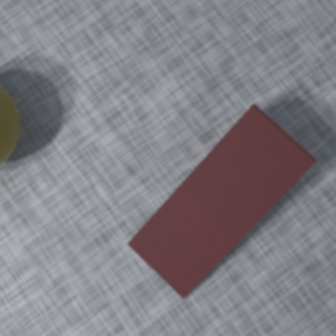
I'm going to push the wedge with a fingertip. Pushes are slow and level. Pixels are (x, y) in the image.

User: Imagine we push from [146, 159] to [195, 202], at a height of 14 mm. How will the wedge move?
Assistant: It slides, and turns counterclockwise by about 20° (seen from above).
